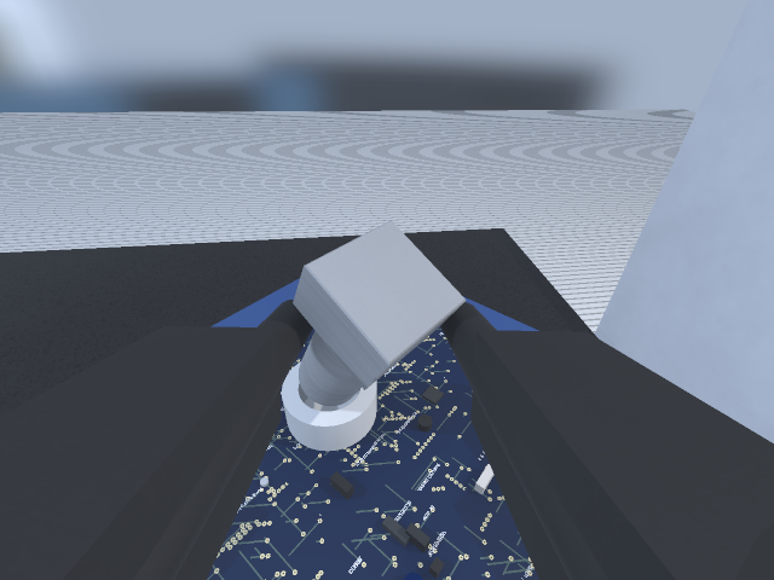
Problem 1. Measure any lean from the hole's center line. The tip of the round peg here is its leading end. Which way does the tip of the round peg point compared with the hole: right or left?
Left

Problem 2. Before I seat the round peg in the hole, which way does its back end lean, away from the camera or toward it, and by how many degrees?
Toward the camera, by 24 degrees.
